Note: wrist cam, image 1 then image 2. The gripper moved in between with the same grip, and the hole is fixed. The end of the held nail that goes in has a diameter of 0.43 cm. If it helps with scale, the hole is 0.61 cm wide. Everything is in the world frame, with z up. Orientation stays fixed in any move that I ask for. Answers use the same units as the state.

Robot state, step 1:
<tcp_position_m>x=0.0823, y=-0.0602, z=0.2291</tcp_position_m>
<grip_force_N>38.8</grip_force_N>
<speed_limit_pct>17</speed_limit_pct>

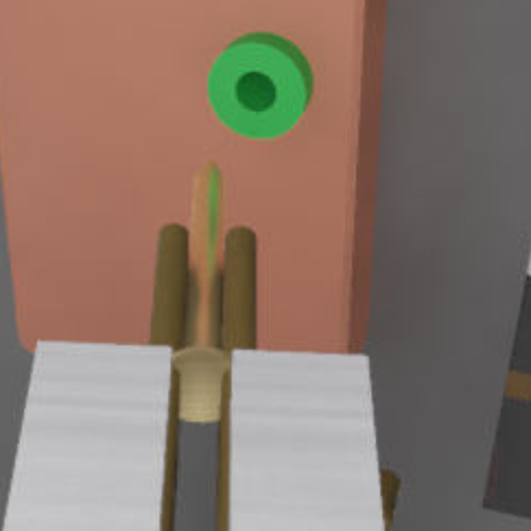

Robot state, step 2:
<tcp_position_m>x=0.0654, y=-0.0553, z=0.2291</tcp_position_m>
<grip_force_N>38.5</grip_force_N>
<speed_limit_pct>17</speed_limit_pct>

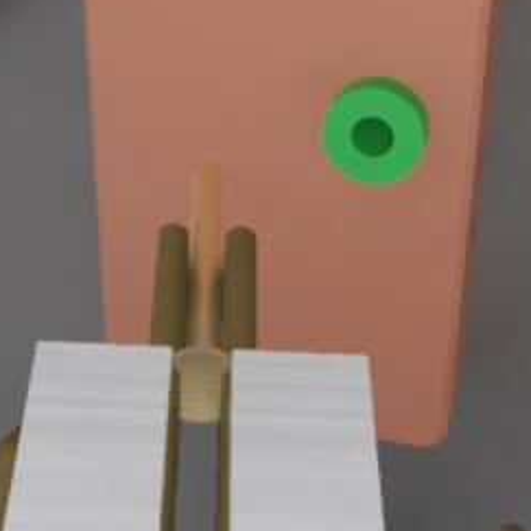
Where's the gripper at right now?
x=0.0654, y=-0.0553, z=0.2291

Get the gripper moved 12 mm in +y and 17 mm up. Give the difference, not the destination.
x=0.0000, y=0.0120, z=0.0170
